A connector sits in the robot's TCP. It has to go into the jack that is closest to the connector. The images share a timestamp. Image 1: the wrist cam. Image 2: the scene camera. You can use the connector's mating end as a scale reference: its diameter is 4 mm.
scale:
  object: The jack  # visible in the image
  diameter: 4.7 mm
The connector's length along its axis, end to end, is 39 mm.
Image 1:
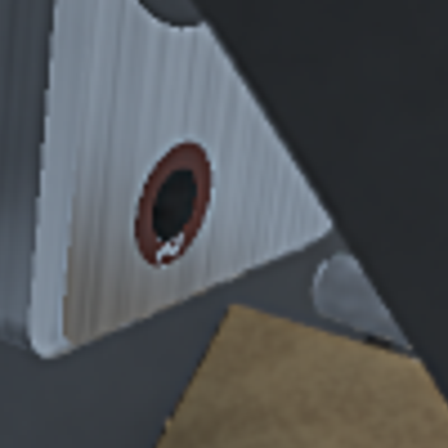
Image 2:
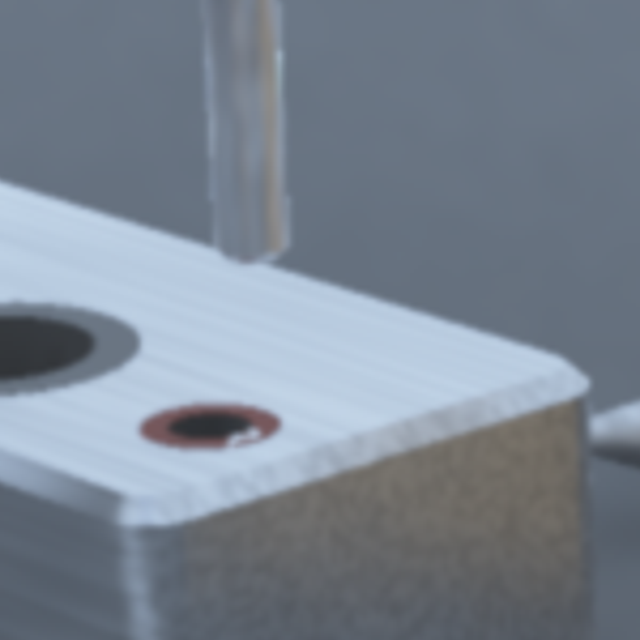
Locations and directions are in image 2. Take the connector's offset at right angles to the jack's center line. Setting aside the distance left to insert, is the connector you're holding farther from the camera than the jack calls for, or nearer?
Nearer
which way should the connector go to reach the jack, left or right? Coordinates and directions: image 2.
left
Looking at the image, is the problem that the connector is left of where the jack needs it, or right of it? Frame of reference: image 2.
It's right of it.
